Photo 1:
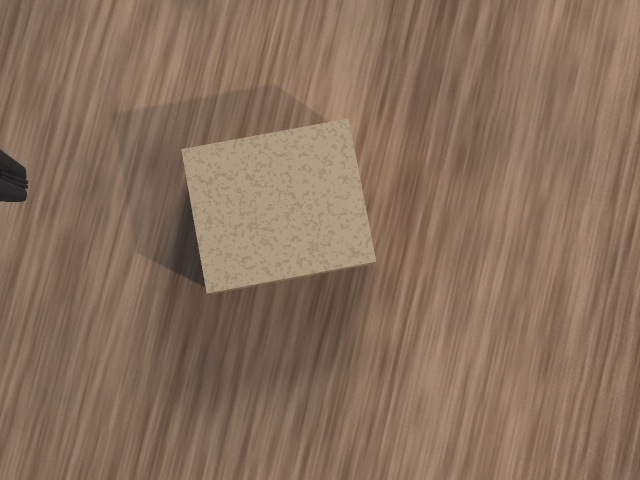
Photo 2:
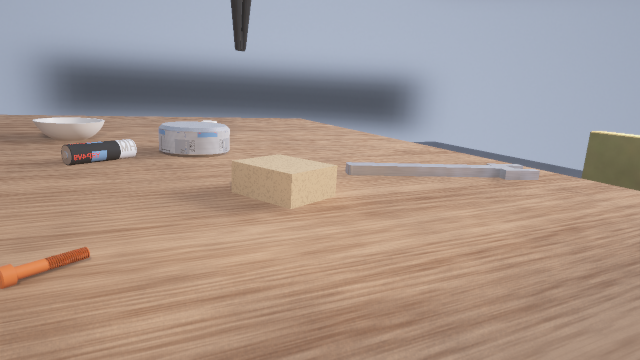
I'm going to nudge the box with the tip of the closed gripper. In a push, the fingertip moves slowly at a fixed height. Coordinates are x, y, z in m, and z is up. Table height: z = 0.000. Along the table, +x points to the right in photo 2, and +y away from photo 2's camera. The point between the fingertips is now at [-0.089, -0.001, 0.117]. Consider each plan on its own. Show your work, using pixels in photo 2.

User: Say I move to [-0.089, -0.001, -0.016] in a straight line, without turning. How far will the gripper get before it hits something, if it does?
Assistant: Path of the gripper's tip: [240, 50] to [238, 196]
Height above the table: 0.117 m to -0.016 m
After 0.118 m, a finger hits the table at [240, 180].
Answer: About 0.118 m

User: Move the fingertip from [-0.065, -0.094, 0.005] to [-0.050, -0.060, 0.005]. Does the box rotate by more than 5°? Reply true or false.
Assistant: Center of mass: [284, 178]
Path: [247, 202] to [273, 192]
The line of the push goes through the center of mass.
That leaves almost no lever to turn it.
Answer: false

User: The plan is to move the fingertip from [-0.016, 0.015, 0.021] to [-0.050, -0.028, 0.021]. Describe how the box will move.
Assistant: Center of mass: [284, 178]
Path: [317, 159] to [277, 165]
Looking along the push, its line passes 0.017 m right of the center of mass.
Pushing on the right turns it counterclockwise.
Answer: It slides, and turns counterclockwise by about 20° (seen from above).

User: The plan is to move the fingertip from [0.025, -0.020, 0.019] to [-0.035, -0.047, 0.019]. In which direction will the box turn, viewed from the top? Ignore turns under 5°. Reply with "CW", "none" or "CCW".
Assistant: Center of mass: [284, 178]
Path: [362, 170] to [293, 173]
Looking along the push, its line passes 0.005 m left of the center of mass.
Pushing on the left turns it clockwise.
Answer: CW

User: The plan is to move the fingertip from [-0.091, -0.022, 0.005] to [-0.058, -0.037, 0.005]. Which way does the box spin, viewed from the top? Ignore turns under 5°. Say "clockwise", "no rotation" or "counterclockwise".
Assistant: Center of mass: [284, 178]
Path: [231, 179] to [266, 186]
The line of the push goes through the center of mass.
That leaves almost no lever to turn it.
Answer: no rotation

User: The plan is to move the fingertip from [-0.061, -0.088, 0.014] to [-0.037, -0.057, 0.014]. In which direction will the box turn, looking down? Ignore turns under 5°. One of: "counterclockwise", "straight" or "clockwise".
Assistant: Center of mass: [284, 178]
Path: [254, 188] to [290, 181]
Looking along the push, its line passes 0.012 m right of the center of mass.
Pushing on the right turns it counterclockwise.
Answer: counterclockwise

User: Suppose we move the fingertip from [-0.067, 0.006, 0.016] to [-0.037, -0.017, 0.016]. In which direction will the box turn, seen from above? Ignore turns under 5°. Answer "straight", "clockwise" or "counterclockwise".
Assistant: Center of mass: [284, 178]
Path: [262, 163] to [292, 169]
Looking along the push, its line passes 0.025 m left of the center of mass.
Pushing on the left turns it clockwise.
Answer: clockwise

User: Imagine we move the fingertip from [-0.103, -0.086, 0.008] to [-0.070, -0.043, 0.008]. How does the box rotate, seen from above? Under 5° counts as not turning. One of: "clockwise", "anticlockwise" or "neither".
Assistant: Center of mass: [284, 178]
Path: [198, 193] to [251, 182]
Looking along the push, its line passes 0.022 m left of the center of mass.
Pushing on the left turns it clockwise.
Answer: clockwise
